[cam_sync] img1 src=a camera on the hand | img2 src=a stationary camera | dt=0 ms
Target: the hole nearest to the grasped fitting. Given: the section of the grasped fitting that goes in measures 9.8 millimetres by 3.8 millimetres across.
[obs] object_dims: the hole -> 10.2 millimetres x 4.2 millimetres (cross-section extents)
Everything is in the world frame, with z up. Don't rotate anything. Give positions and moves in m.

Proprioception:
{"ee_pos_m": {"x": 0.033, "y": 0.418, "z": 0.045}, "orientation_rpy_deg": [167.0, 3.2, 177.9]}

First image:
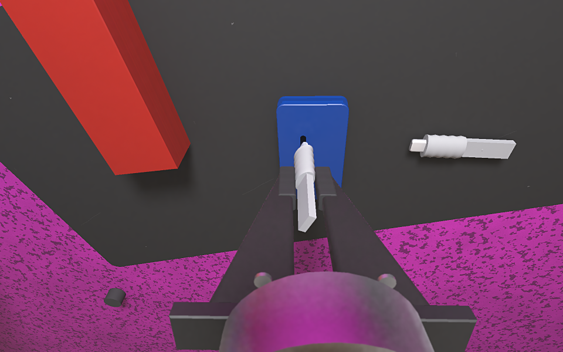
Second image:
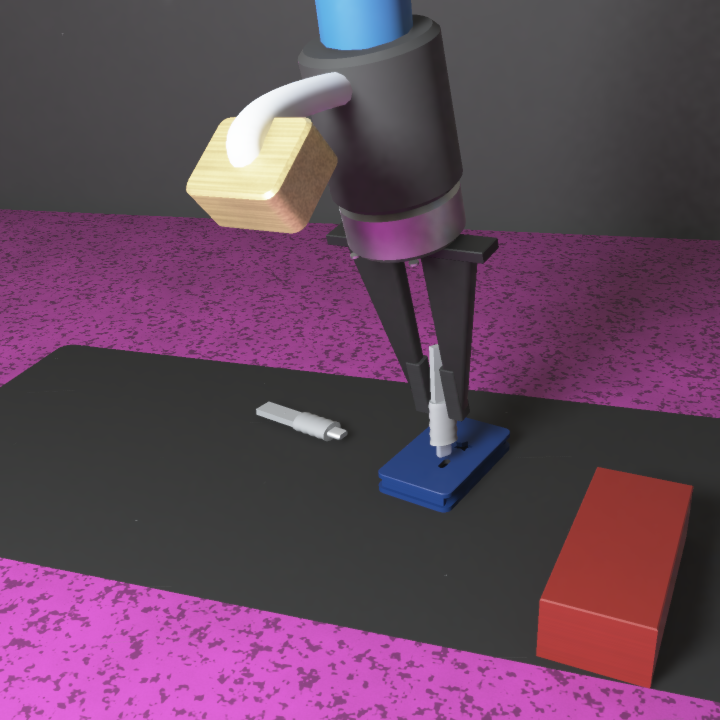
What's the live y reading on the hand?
0.418
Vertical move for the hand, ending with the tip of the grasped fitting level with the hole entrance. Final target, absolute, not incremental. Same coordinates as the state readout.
{"x": 0.033, "y": 0.418, "z": 0.039}
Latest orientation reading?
[167.0, 3.2, 177.9]
